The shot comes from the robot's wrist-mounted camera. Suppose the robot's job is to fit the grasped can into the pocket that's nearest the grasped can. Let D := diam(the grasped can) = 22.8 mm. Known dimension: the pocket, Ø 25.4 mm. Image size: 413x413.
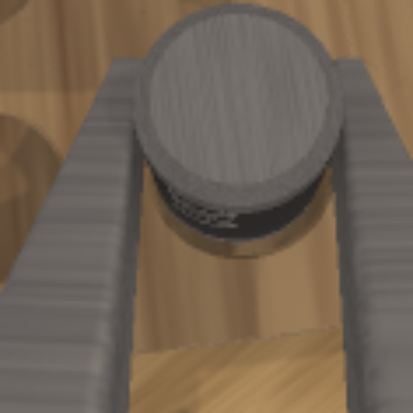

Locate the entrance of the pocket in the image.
(241, 165)

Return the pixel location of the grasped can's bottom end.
(237, 161)

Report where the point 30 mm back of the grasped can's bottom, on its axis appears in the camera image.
(238, 104)

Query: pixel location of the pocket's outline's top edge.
(241, 78)

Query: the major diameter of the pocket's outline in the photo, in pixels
181 px

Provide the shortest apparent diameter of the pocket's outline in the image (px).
174 px

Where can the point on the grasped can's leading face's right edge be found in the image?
(306, 161)

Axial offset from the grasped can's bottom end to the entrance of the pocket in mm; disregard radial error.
Can't tell exactly from nearly end-on: roughly 0 to 15 mm. A side view would help.

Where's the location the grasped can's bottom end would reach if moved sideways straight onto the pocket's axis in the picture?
(241, 157)

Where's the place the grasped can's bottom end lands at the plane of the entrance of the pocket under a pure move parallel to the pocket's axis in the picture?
(237, 169)

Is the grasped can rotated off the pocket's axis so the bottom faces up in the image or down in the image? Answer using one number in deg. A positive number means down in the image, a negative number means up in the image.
0

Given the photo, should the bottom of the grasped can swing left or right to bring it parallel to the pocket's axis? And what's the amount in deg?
0°

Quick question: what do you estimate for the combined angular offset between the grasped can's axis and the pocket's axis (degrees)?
0°
